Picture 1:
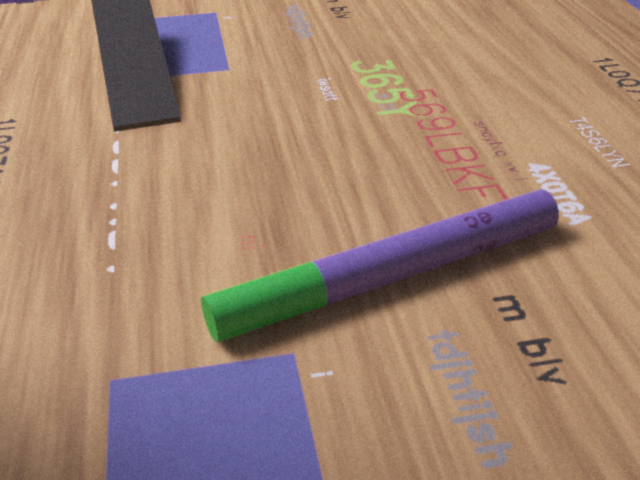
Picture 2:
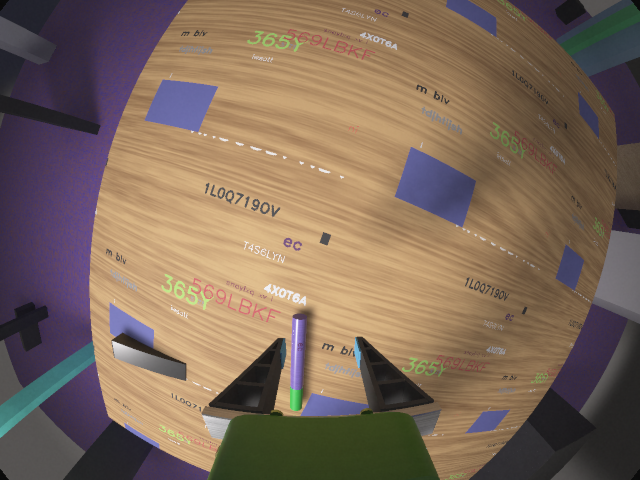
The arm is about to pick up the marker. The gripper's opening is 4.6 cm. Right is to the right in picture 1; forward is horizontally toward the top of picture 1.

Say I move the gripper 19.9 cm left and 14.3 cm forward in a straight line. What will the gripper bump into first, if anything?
Nothing
